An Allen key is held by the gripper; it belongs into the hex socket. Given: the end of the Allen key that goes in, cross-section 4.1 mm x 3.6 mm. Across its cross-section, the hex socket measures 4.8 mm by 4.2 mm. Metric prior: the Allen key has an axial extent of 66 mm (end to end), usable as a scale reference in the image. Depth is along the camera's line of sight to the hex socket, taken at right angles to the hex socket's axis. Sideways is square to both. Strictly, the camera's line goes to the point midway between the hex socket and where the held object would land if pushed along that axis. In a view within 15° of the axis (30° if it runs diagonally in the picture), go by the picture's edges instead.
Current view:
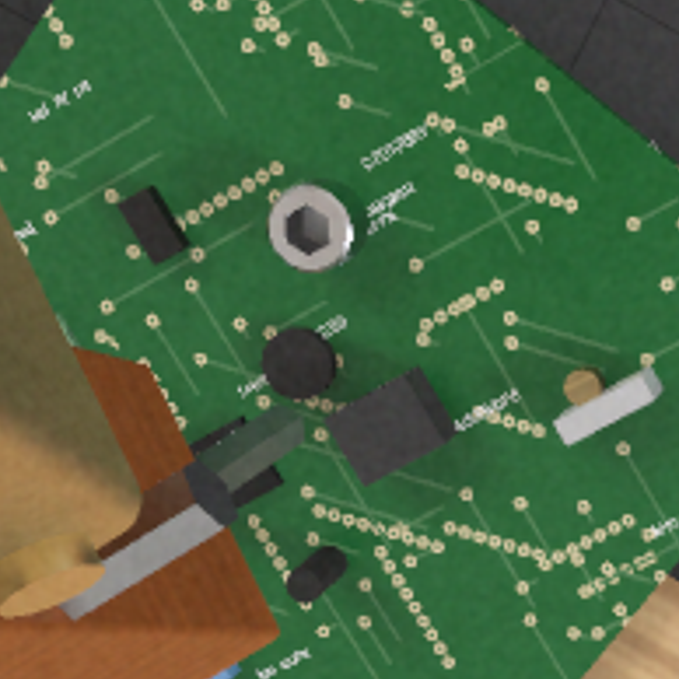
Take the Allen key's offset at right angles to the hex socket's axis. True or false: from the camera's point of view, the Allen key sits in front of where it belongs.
True
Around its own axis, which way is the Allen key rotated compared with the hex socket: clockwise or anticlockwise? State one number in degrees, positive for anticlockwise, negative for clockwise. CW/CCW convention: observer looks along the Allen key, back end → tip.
3
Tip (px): [283, 427]
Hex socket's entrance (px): [307, 230]
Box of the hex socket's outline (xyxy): [285, 205, 329, 254]
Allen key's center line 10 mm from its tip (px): [239, 457]
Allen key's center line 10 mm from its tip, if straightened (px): [239, 456]
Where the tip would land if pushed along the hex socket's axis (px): [401, 349]
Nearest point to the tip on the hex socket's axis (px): [170, 287]
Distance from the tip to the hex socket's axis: 14 mm
